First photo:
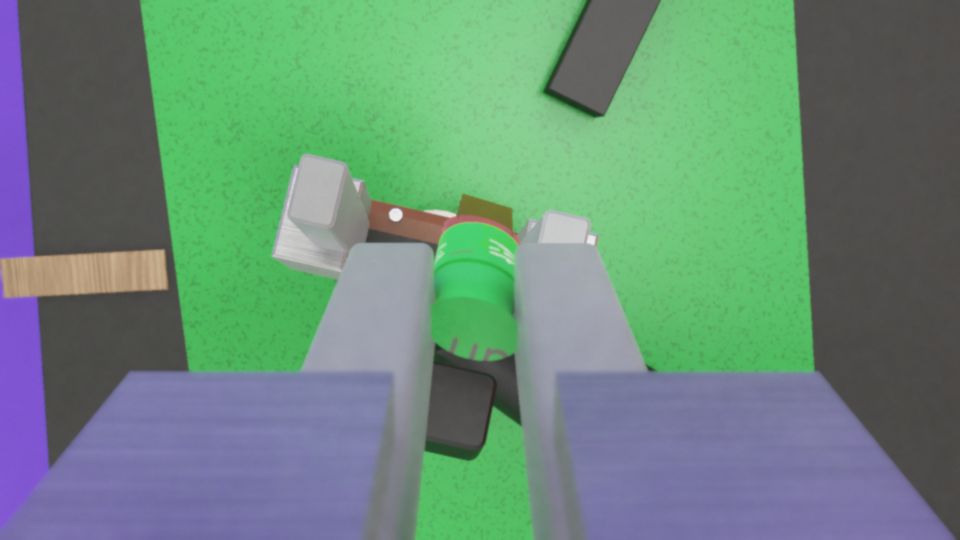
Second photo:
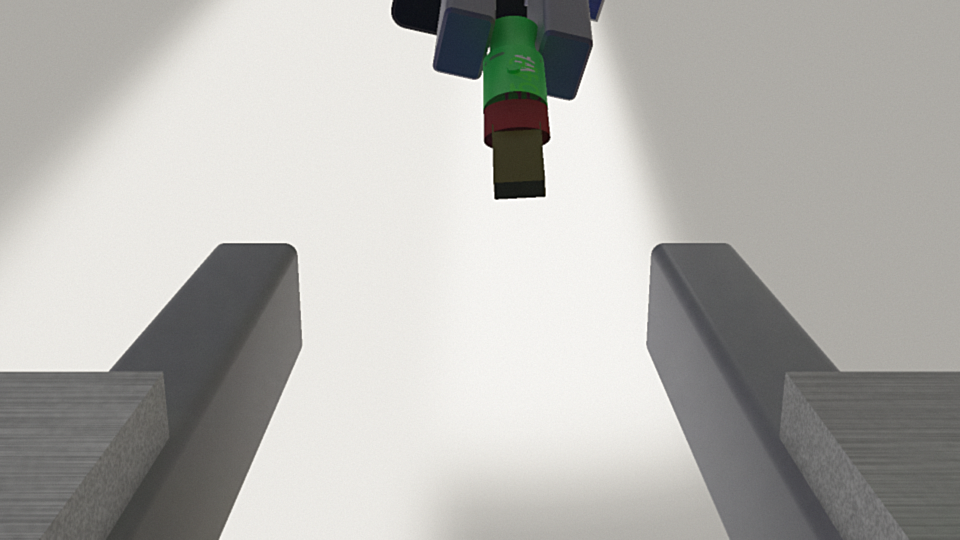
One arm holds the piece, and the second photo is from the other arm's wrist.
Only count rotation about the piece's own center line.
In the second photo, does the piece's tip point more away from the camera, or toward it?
Toward
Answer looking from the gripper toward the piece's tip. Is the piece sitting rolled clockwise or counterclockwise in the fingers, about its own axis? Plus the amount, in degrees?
Clockwise, 16.7°
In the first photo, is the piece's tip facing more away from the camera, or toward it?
Away
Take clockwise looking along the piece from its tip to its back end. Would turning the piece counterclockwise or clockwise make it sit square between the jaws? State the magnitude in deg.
Clockwise, 16.7°
